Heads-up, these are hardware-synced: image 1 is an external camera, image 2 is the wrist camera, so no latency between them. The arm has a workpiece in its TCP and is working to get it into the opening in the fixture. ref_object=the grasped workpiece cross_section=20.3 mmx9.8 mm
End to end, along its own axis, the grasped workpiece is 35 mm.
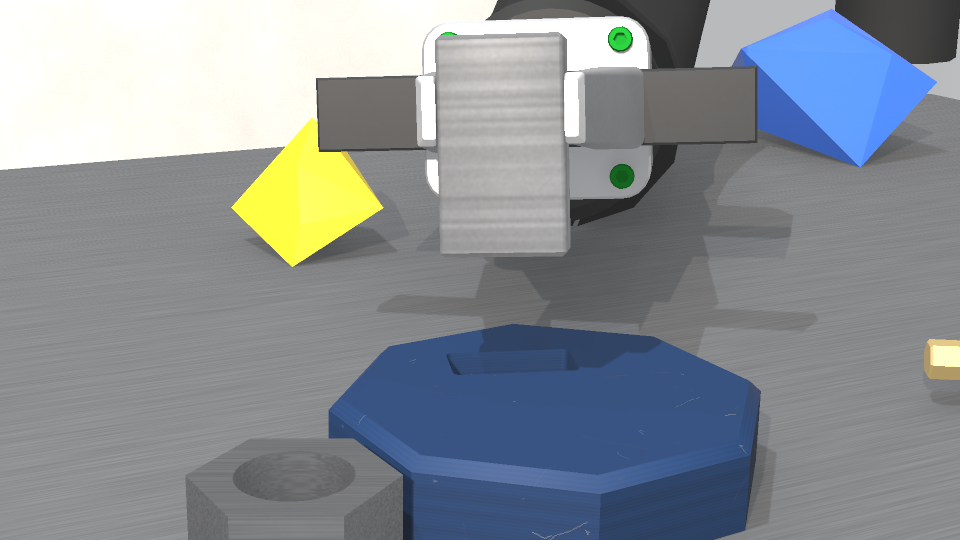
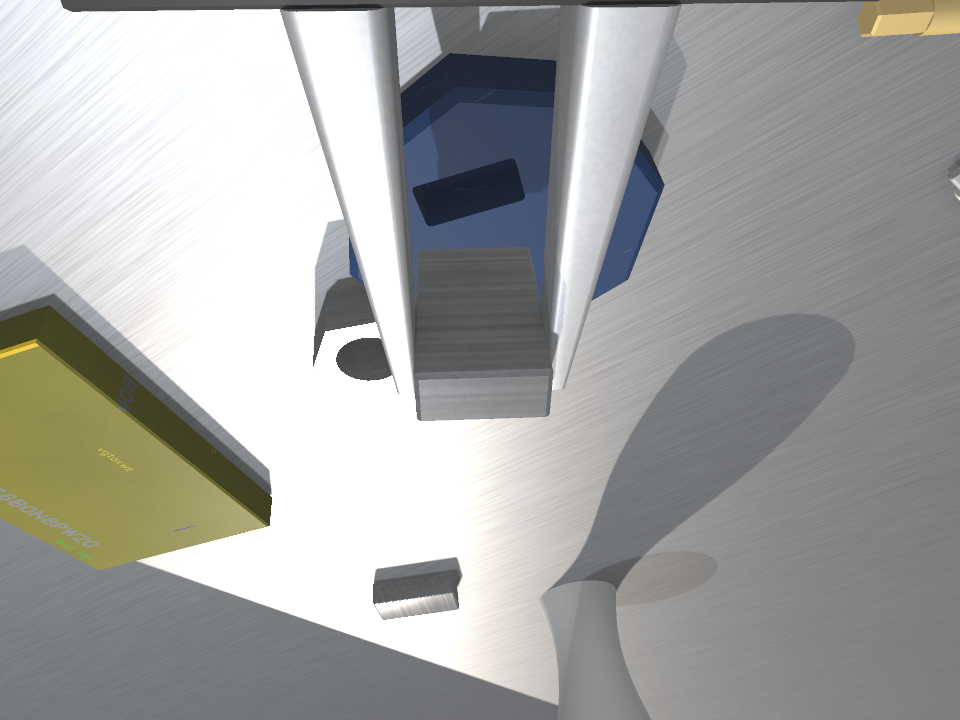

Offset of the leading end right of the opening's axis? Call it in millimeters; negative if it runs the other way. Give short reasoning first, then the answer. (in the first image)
Leading end at [506, 254], opening at [512, 361]
Gap along the axis ≈ 19.2 mm
Pushed straight in, it lands at [504, 366]
Its miss has a component of 8.0 px left
Scale that way ≈ 6.03 px/mm
Offset = 8.0 / 6.03 = 1.3 mm
Answer: -1.3
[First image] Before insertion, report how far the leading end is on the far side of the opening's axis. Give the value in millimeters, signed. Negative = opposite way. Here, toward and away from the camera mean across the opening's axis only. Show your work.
The first image: leading end at [506, 254], opening at [512, 361]
The second image: leading end at [473, 268], opening at [469, 193]
Let g be the gap along the axis, d the offset away from the first image's camera, and s the offset to the right in the first image
s ≈ -1.3 mm
In the first image it looks 17.2 mm out along the axis: 0.94 g + 0.34 d = 17.2
In the second image it looks 13.5 mm out along the axis: 0.61 g - 0.79 d + 0.03 s = 13.5
Solving: g = 19.1 mm, d = -2.4 mm
Answer: -2.4
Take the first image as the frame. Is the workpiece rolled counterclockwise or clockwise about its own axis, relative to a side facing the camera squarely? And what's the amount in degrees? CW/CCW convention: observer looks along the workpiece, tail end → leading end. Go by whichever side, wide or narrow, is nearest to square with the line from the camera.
Clockwise, 6 deg
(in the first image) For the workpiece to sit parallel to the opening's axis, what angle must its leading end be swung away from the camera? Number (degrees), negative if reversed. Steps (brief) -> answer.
If it were straight, the workpiece would be seen about 74° from end-on
It's seen about 85° from end-on
Its tail end leans 85 - 74 = 11° away from the camera, so its leading end points towards the camera
Answer: 11
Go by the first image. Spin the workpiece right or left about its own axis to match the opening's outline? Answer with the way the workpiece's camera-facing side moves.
Right
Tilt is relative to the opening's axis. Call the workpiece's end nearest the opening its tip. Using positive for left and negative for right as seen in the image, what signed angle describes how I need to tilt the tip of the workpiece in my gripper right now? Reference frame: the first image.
2°
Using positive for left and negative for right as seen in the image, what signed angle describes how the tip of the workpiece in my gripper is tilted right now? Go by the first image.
-2°
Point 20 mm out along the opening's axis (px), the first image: [514, 245]
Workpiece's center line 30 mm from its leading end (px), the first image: [502, 67]
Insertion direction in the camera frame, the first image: [-0.01, 0.96, 0.28]
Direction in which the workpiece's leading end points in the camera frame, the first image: [0.02, 0.99, 0.10]
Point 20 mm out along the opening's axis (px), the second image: [480, 261]
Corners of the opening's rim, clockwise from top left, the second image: [410, 187], [514, 157], [526, 199], [427, 227]
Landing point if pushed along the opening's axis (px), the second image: [464, 203]
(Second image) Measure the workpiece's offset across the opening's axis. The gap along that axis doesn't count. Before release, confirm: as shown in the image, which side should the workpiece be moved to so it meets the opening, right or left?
Right
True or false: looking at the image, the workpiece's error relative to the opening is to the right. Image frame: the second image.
False
